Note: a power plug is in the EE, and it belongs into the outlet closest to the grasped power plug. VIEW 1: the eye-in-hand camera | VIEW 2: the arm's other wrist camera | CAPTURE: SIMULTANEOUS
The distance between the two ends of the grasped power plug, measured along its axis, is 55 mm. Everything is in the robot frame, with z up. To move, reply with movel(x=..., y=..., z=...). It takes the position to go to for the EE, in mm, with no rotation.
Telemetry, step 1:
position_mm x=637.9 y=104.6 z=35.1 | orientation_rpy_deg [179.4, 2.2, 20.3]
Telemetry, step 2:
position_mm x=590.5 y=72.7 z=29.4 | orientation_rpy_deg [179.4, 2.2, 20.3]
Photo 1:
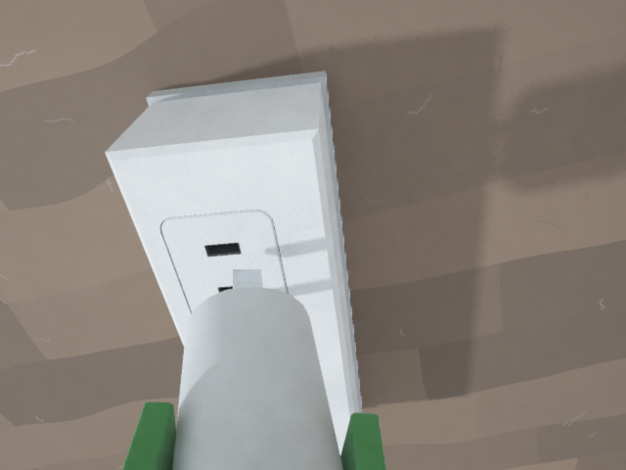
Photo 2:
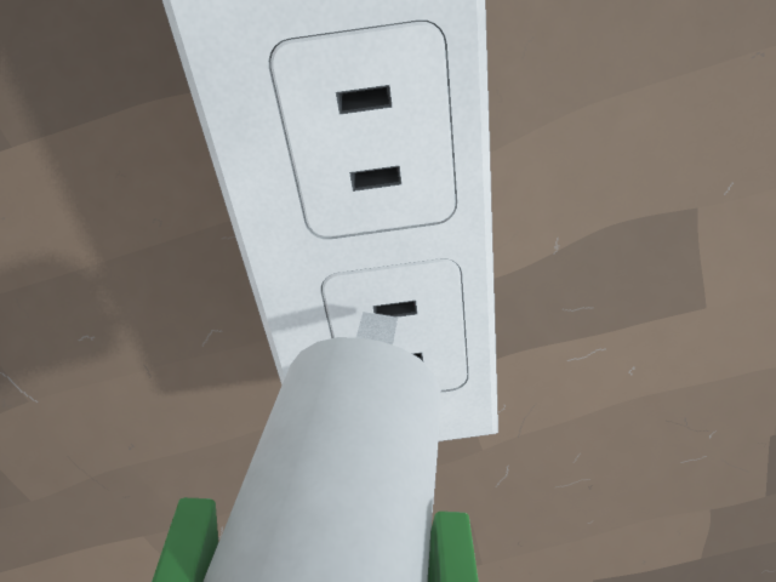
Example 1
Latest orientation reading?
[179.4, 2.2, 20.3]
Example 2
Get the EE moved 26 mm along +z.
movel(x=590.5, y=72.7, z=55.4)
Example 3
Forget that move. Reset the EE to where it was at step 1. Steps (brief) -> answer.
Now at x=590.5 y=72.7 z=29.4
Move by x=47.4 y=31.9 z=5.7
x: 590.5 + 47.4 = 637.9
y: 72.7 + 31.9 = 104.6
z: 29.4 + 5.7 = 35.1
So: movel(x=637.9, y=104.6, z=35.1)
